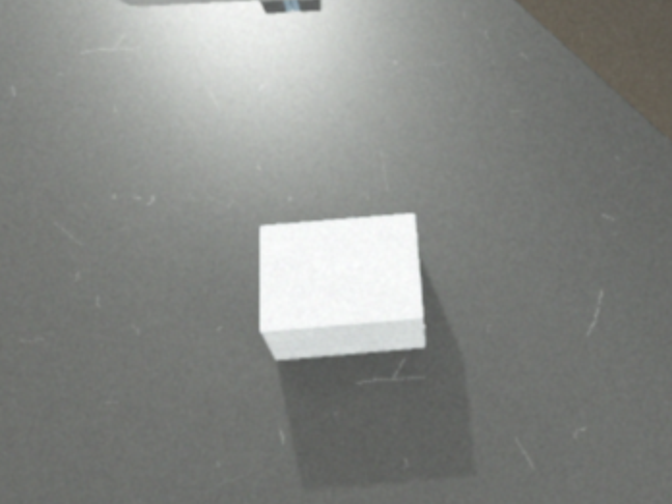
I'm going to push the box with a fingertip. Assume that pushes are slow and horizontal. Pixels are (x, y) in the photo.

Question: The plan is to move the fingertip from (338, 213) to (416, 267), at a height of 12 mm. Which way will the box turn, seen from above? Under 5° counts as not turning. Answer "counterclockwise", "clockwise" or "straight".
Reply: clockwise
